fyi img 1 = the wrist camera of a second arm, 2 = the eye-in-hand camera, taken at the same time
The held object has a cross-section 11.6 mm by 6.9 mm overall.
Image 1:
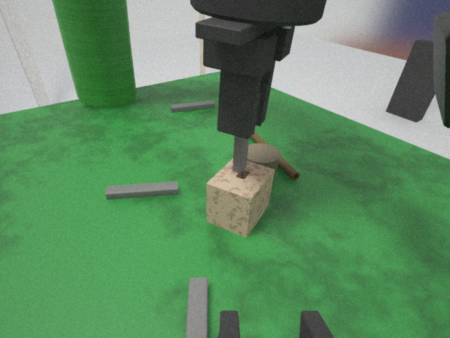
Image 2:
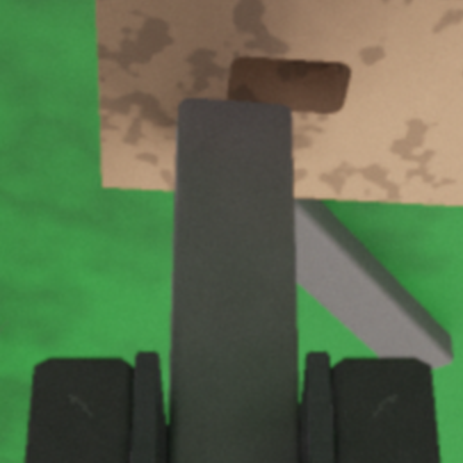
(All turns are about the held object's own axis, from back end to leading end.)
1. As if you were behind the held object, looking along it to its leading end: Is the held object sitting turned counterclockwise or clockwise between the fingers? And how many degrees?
Clockwise, 6°
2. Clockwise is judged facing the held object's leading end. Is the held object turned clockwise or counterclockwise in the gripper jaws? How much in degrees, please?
Counterclockwise, 6°
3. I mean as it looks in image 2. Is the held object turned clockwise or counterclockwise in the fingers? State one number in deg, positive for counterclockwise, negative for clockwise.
-6
